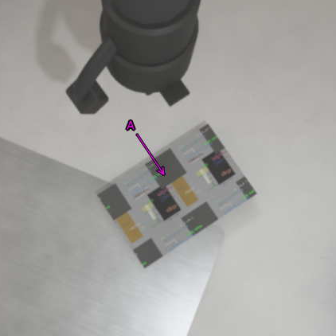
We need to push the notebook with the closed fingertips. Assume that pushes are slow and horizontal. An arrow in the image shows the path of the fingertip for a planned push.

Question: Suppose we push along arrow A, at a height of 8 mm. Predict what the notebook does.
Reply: It slides along with almost no turn.
